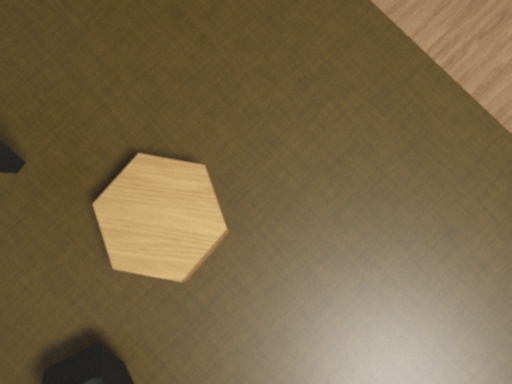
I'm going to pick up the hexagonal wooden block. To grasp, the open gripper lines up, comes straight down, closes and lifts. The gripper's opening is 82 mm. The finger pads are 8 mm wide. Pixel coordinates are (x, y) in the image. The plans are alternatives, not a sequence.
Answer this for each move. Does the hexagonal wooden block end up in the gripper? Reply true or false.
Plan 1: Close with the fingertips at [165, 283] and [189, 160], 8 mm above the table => true
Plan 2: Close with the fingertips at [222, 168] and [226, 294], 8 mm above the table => false
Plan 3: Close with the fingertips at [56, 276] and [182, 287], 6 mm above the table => false
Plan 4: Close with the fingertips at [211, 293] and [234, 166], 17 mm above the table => false
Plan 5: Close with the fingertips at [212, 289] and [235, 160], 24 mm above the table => false
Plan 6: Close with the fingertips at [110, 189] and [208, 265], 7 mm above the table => true
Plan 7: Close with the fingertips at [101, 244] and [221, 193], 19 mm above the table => true
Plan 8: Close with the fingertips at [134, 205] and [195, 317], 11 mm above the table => false
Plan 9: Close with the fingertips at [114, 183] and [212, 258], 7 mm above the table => true
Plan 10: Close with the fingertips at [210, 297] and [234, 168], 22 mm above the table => false
